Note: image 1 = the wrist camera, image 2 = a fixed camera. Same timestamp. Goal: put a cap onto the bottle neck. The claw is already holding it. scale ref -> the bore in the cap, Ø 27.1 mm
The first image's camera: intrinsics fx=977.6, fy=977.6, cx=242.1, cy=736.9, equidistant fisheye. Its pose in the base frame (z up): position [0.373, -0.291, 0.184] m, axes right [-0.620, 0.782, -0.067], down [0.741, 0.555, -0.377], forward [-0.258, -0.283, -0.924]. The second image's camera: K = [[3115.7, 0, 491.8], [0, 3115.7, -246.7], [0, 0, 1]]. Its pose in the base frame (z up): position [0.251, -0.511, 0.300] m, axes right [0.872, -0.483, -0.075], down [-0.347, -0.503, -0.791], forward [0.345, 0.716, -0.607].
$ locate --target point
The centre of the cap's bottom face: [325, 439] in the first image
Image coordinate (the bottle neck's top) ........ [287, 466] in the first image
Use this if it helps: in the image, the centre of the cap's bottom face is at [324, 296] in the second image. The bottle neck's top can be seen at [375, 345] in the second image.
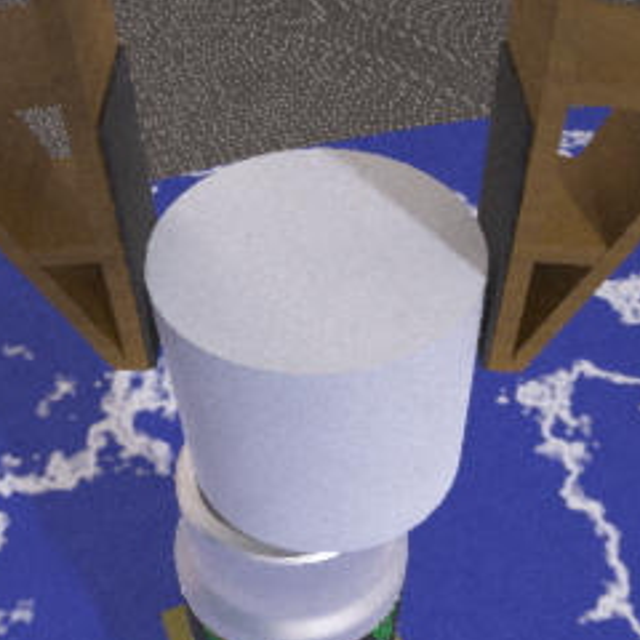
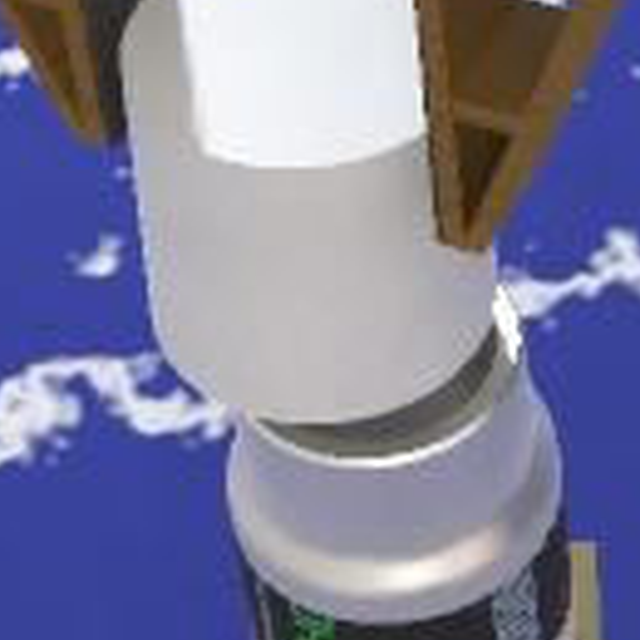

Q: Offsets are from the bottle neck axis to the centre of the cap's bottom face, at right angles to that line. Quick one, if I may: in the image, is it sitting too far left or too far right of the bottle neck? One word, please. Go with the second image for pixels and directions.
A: left
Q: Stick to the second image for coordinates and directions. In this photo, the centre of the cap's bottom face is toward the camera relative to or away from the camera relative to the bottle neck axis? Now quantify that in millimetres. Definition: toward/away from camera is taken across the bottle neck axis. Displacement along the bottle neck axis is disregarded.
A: Away, 2.2 mm
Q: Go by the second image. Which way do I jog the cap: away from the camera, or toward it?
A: toward
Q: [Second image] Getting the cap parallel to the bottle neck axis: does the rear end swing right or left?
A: Left
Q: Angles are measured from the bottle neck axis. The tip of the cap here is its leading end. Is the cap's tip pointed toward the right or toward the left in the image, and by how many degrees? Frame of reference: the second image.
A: Toward the left, 3°
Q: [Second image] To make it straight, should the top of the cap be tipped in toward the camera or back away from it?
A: It should be tipped 2 degrees in toward the camera.
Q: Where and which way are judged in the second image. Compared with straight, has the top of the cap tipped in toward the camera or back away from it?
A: It has tipped 2 degrees back away from the camera.
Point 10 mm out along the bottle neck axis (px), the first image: [284, 410]
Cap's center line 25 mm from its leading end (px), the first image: [317, 280]
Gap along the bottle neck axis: 4.8 mm
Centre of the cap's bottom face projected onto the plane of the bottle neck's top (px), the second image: [330, 334]
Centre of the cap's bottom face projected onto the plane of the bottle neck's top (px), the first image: [325, 465]
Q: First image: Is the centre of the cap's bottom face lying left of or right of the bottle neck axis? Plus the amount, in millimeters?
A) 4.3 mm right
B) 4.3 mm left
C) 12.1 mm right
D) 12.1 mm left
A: A
